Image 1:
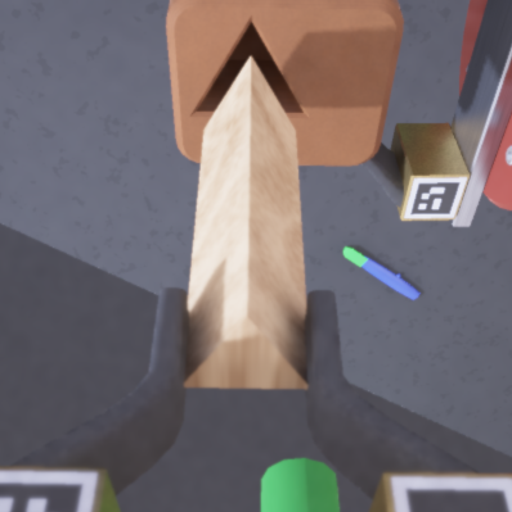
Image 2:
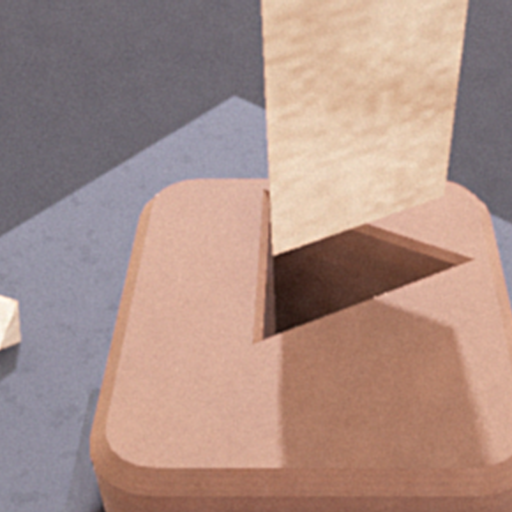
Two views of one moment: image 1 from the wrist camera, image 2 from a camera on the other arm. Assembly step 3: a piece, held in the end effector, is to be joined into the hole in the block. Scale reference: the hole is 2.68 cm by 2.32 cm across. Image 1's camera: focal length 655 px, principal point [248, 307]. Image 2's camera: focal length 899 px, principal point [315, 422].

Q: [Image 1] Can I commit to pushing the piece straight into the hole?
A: Yes. It's lined up and straight, so guide it straight in.
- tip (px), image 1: [250, 106]
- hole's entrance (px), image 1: [250, 86]
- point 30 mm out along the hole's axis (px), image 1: [249, 164]
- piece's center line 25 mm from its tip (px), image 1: [249, 175]
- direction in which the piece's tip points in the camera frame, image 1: [0.01, -0.76, 0.65]
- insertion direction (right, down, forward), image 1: [0.01, -0.76, 0.65]
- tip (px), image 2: [331, 195]
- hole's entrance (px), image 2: [330, 259]
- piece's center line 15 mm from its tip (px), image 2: [333, 66]
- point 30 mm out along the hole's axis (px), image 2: [334, 3]
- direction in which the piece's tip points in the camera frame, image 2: [0.00, 0.67, 0.74]
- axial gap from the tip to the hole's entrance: 8.8 mm
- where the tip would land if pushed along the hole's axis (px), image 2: [330, 259]
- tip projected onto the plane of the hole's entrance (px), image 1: [250, 86]
